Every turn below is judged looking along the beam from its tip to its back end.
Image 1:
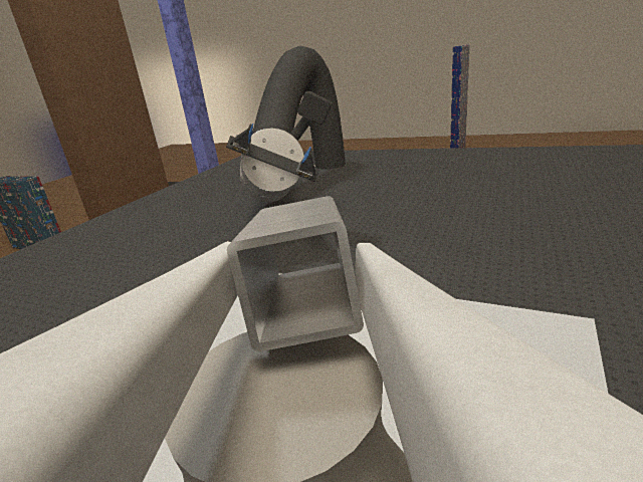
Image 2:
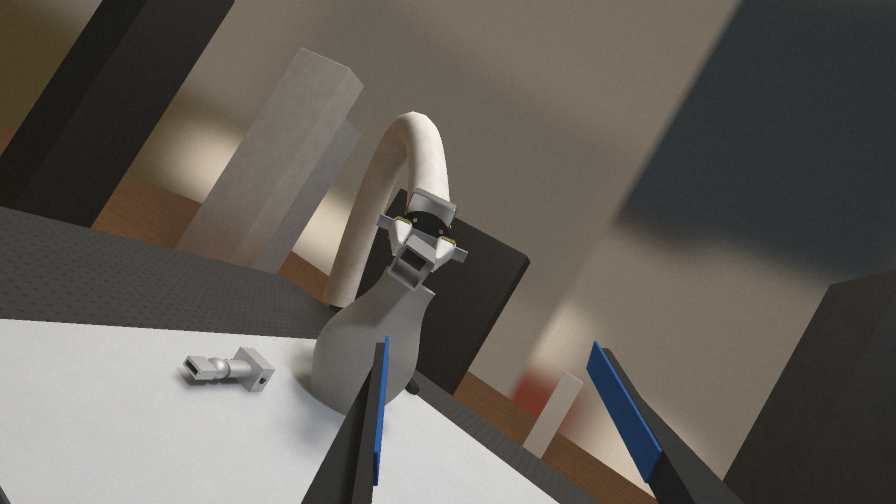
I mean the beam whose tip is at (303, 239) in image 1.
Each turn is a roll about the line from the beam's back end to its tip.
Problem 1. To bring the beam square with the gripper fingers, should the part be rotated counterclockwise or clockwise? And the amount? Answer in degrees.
counterclockwise, 11.8°
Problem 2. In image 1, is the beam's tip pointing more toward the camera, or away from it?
away
